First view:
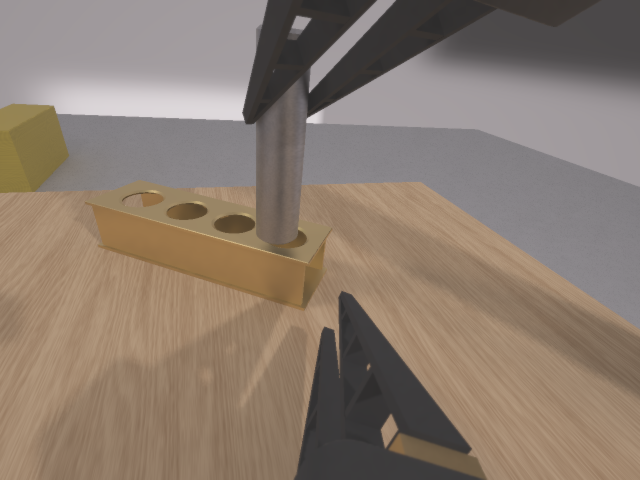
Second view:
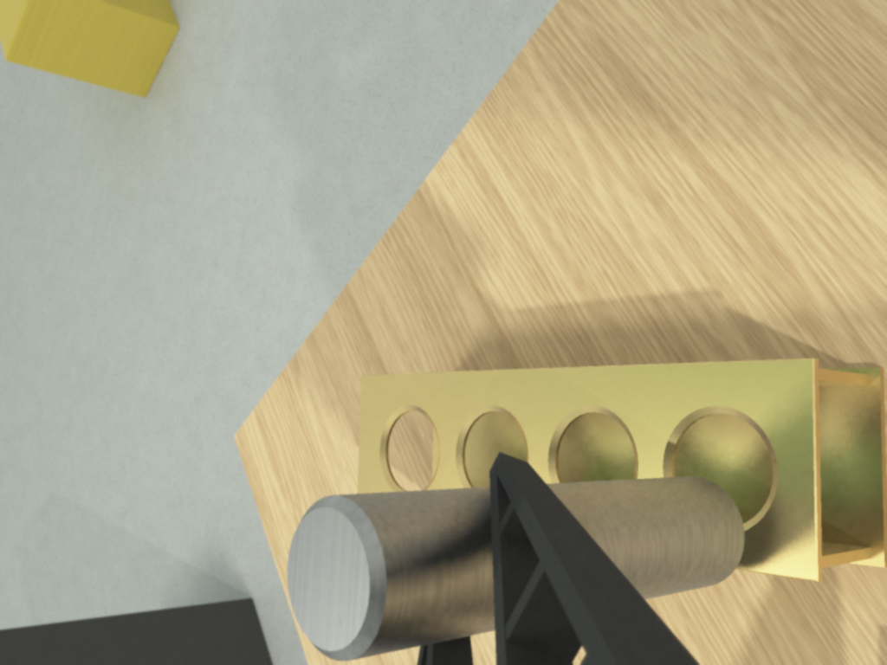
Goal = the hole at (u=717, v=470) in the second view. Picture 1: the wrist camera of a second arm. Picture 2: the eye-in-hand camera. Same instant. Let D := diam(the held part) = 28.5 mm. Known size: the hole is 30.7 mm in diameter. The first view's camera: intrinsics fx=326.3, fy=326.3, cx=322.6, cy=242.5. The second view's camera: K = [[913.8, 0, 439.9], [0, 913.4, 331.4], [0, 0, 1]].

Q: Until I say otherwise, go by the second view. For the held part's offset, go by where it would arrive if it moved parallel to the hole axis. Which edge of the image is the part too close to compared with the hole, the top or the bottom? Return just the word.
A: bottom

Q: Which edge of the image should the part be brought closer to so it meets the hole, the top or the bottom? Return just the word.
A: top
